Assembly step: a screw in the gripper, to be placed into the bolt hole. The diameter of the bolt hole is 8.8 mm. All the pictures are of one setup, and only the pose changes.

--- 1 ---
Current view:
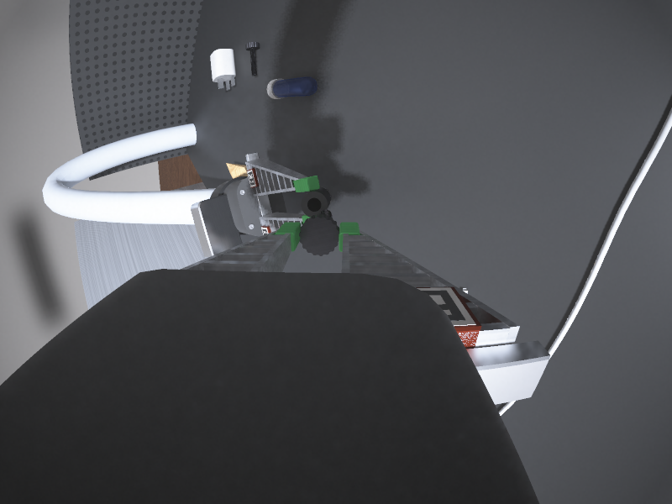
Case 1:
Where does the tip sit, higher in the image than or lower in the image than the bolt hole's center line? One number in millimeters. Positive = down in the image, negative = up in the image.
+6
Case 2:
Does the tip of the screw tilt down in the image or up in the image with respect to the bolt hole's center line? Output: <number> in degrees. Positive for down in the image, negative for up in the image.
-1
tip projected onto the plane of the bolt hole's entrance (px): [326, 215]

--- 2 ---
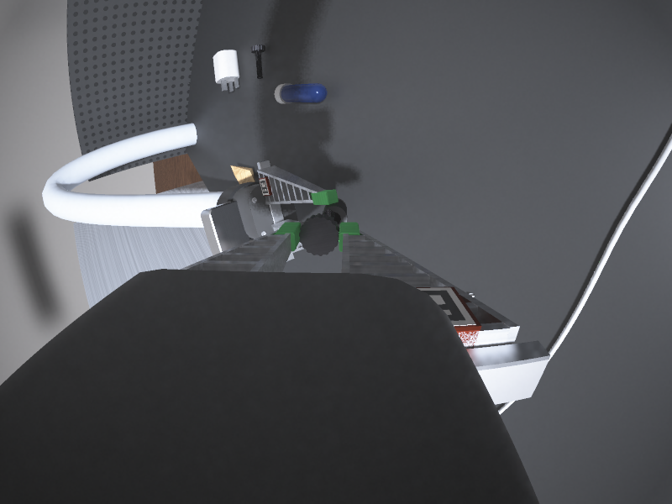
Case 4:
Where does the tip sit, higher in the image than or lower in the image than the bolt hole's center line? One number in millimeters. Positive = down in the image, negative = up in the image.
-4
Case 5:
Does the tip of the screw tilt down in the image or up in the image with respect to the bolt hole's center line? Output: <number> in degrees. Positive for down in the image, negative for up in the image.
0
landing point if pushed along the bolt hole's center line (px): [329, 213]

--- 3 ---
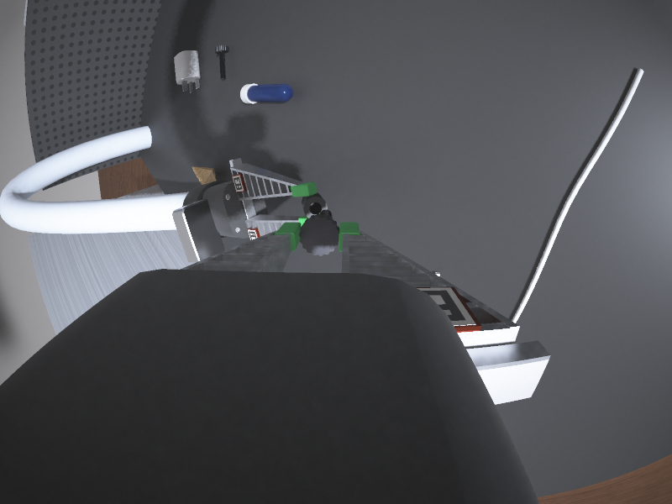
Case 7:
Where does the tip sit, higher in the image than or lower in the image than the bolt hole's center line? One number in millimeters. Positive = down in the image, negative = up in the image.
0
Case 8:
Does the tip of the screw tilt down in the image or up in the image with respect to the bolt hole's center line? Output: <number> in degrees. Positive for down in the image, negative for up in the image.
0
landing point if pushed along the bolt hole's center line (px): [321, 208]

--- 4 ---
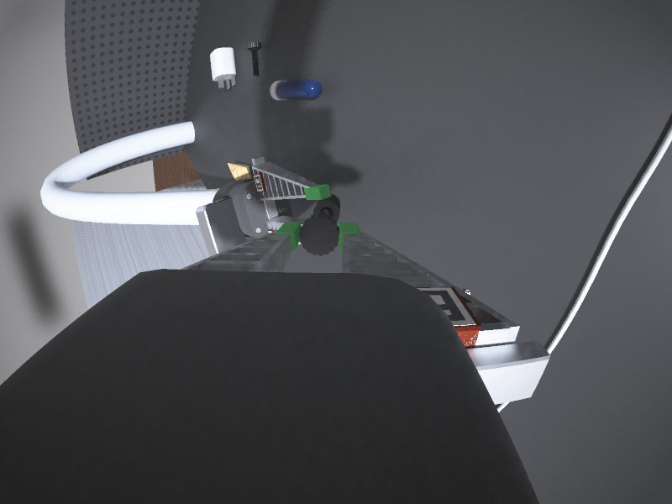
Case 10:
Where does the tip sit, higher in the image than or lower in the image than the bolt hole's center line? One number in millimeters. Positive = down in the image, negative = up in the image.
0
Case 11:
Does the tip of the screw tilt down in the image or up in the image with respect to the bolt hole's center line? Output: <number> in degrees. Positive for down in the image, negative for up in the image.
0
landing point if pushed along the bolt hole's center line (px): [326, 213]
